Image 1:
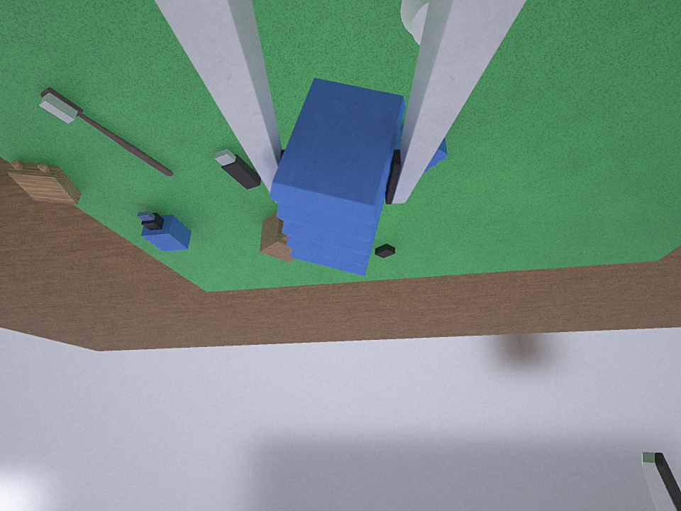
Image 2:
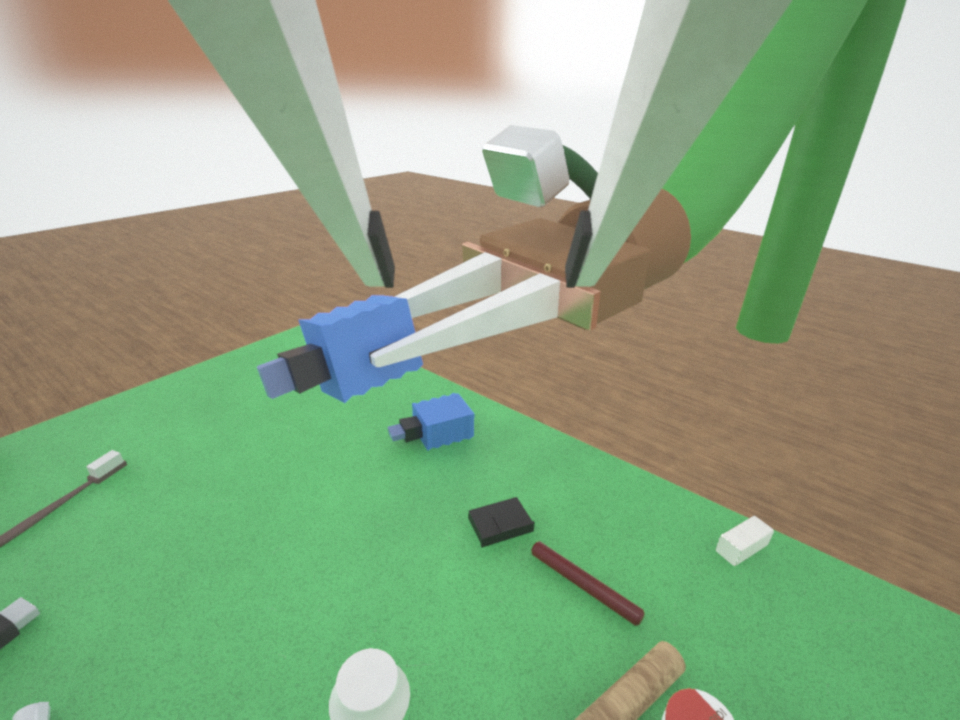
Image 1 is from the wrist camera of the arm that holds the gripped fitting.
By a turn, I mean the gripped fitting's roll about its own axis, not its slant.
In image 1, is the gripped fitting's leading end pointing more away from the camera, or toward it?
Away
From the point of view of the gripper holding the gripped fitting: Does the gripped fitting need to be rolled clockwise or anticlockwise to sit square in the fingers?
Anticlockwise
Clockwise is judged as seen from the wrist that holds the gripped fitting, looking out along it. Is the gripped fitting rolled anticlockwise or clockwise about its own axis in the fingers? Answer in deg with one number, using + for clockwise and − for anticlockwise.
15
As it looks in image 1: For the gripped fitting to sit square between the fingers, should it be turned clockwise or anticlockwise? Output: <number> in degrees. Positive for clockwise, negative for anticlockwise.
-15
